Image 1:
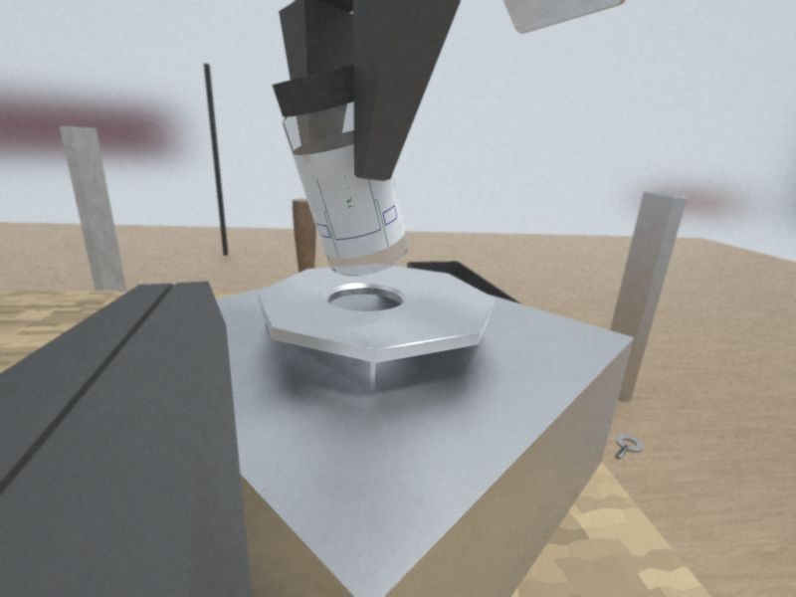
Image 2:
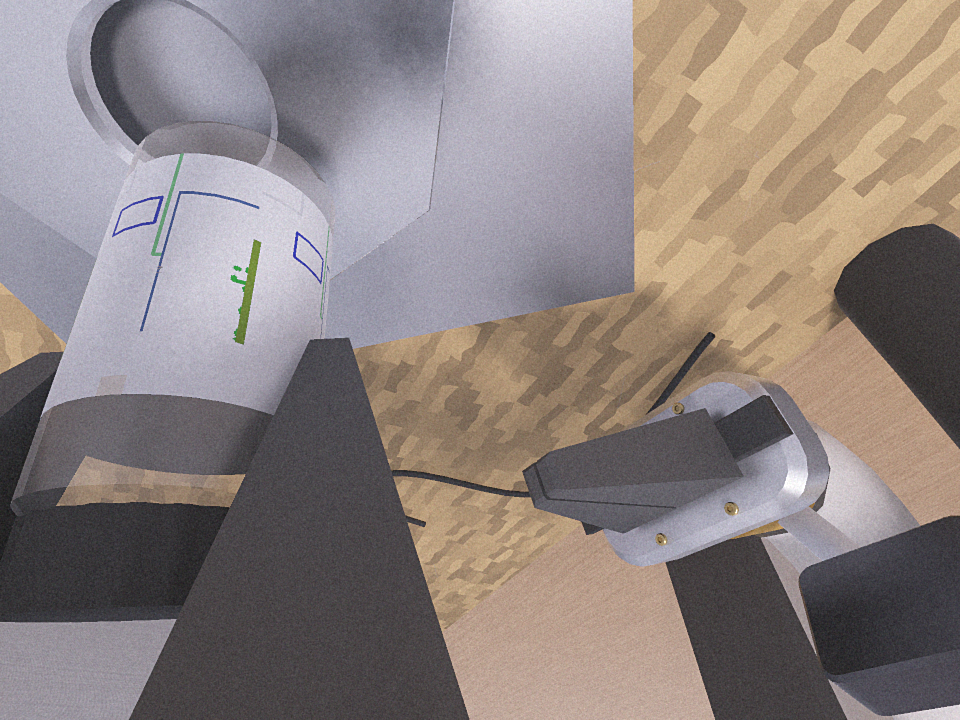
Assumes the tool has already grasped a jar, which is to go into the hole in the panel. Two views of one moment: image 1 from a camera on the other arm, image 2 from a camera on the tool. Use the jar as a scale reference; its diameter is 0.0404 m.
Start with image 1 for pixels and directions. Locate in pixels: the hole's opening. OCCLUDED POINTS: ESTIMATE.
[365, 296]

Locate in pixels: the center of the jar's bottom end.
[369, 258]

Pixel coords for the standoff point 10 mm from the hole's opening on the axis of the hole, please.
[365, 279]

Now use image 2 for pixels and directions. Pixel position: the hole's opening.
[177, 104]

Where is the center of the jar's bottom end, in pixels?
[241, 195]

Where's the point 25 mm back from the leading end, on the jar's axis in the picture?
[222, 287]

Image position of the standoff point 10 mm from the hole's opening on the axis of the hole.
[161, 119]

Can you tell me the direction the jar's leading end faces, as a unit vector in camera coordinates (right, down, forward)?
[-0.06, -0.89, 0.46]

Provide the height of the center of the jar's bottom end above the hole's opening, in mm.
28.5

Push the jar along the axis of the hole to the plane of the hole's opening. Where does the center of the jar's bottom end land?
[272, 144]

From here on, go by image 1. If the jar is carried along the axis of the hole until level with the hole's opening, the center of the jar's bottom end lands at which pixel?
[368, 310]

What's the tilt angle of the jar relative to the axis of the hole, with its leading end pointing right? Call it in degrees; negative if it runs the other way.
15.2

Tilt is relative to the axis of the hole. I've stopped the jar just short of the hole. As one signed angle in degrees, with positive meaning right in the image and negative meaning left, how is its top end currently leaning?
-15.2°

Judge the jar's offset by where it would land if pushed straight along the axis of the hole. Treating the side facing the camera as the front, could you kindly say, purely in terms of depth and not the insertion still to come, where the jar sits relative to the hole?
In front of it

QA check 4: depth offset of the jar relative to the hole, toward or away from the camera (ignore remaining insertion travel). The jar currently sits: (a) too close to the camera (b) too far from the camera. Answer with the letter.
a

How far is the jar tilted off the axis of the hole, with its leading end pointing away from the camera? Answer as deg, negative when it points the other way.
10.3

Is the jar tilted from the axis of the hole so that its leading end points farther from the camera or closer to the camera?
farther

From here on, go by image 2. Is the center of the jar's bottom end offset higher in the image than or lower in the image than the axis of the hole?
lower

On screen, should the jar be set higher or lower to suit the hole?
higher
